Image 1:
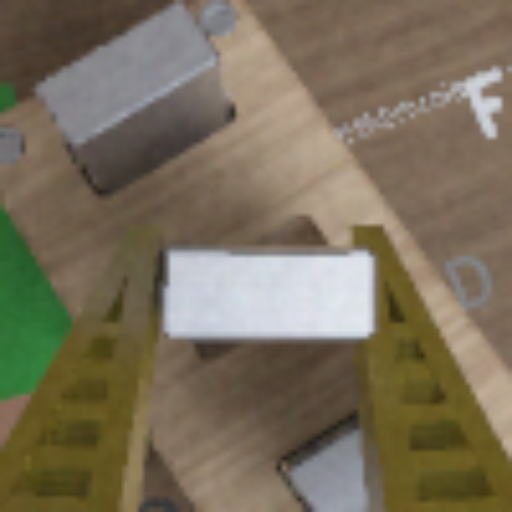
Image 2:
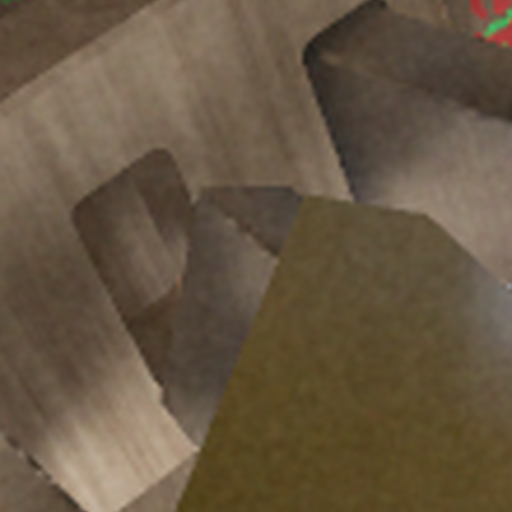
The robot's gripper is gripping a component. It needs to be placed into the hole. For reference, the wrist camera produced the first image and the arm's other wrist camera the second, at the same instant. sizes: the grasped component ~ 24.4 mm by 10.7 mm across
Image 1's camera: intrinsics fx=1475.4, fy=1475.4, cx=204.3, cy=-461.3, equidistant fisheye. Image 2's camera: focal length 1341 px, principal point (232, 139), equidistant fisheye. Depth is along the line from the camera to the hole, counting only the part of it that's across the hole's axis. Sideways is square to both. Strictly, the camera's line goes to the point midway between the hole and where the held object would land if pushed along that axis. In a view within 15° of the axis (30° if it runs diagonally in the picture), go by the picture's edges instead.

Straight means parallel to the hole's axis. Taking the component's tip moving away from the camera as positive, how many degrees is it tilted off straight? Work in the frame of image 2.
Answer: 4.5°
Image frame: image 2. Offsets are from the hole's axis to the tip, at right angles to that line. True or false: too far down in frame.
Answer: False
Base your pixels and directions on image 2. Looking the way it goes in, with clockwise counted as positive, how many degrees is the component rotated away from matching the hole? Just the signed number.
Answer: +33.5
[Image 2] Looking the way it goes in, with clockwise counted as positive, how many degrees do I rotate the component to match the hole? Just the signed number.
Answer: -33.5
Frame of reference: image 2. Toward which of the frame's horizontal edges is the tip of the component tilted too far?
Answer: Toward the top edge
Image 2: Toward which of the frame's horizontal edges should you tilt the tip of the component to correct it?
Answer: Toward the bottom edge
